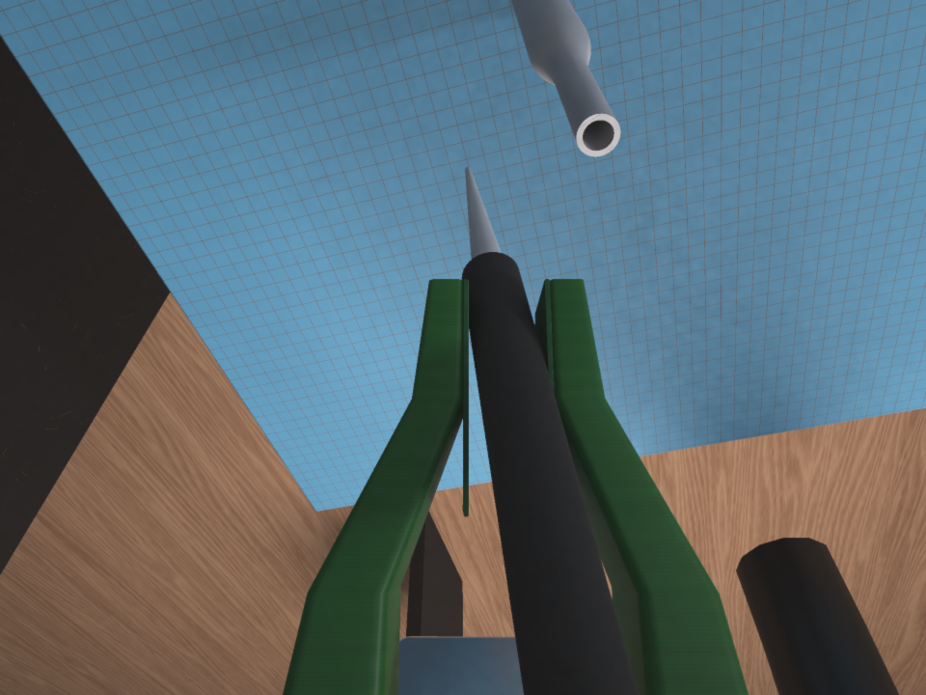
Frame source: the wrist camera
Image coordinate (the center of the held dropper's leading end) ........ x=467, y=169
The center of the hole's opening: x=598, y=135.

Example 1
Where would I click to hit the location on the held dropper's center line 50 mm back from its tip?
x=496, y=305

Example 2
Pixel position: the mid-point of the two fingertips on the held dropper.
x=503, y=297

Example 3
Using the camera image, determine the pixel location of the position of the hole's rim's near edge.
x=595, y=120

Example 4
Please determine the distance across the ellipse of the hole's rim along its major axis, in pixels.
33 px

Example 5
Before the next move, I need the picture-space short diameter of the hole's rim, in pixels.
29 px

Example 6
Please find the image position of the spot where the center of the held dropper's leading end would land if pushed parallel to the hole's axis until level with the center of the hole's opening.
x=467, y=155

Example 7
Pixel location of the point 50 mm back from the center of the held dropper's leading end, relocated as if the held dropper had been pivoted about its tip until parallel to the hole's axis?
x=472, y=307
